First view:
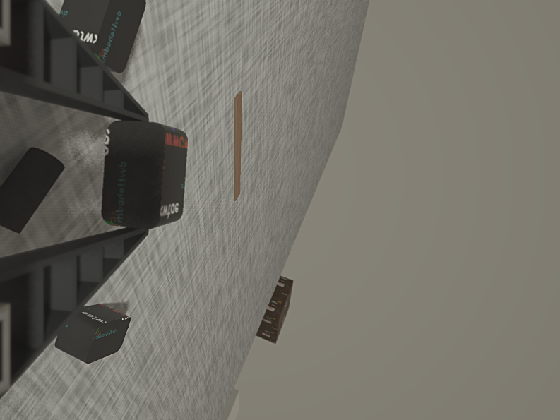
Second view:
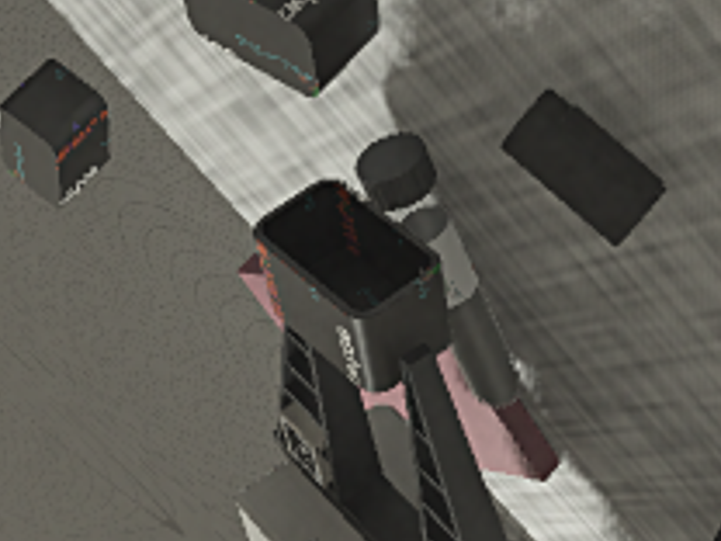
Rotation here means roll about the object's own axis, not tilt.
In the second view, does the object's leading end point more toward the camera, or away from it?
Toward
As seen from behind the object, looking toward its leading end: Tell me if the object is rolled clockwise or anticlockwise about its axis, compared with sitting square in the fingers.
Clockwise
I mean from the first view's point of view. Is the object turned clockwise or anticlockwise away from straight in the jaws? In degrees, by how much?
4.2° clockwise
